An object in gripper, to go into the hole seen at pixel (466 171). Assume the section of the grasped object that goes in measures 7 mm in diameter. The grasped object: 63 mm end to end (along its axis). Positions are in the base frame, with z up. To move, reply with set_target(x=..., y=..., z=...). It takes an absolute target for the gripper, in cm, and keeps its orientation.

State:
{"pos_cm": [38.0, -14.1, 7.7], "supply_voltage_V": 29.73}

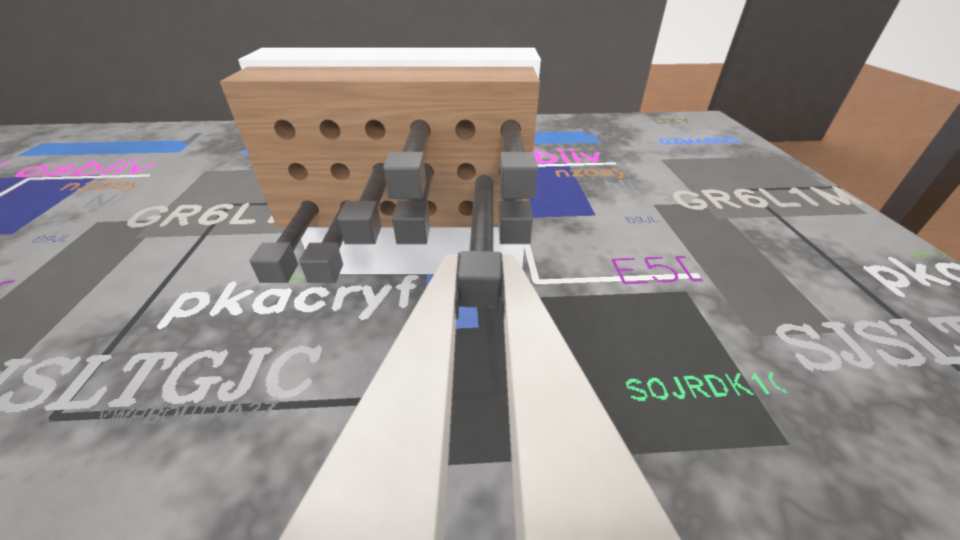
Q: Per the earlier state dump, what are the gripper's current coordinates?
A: [38.0, -14.1, 7.7]

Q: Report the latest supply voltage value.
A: 29.73 V

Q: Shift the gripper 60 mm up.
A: set_target(x=38.0, y=-14.1, z=13.7)
